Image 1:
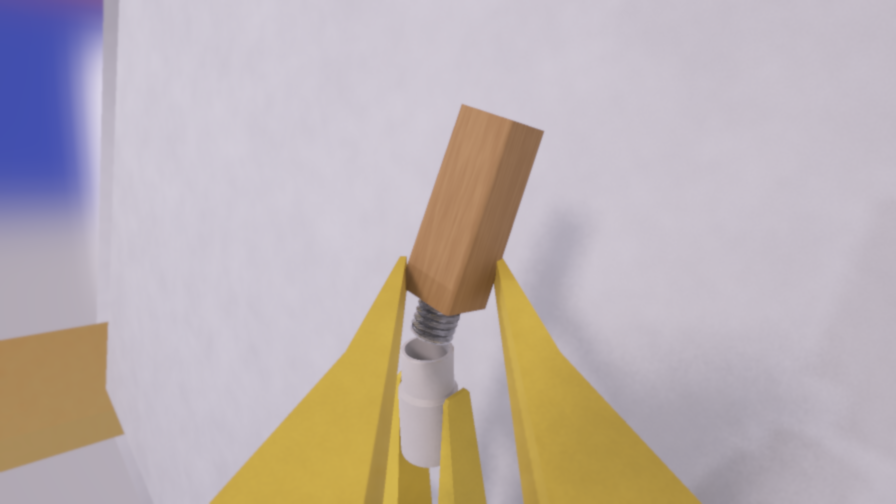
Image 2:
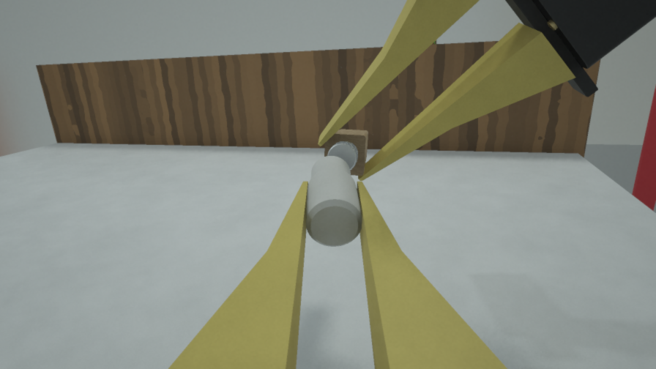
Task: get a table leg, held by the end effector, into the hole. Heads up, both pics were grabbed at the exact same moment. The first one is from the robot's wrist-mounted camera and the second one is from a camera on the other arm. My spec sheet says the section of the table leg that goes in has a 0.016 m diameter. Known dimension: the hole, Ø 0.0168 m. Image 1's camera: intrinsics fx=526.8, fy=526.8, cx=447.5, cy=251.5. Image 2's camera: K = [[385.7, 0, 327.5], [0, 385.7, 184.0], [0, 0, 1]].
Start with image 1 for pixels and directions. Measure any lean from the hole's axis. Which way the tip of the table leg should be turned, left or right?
It should be turned to the right.

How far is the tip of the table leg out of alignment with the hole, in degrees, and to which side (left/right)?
18 degrees, left

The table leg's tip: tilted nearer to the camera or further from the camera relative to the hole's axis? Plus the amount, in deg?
nearer, 5 deg

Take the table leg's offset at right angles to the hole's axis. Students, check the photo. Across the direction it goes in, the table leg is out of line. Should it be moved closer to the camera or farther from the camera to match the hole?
Farther
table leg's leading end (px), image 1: (430, 334)
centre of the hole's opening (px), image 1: (427, 348)
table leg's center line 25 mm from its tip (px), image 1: (452, 269)
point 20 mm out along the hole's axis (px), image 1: (425, 299)
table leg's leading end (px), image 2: (341, 158)
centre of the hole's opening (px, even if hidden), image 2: (330, 173)
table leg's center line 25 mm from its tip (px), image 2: (346, 152)
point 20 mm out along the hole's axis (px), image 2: (329, 157)
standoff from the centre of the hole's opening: 10 mm
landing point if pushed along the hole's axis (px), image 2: (342, 166)
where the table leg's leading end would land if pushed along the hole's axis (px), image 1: (431, 358)

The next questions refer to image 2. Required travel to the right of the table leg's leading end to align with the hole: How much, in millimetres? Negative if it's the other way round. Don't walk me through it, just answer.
-6

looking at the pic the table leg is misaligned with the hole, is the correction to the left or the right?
to the left
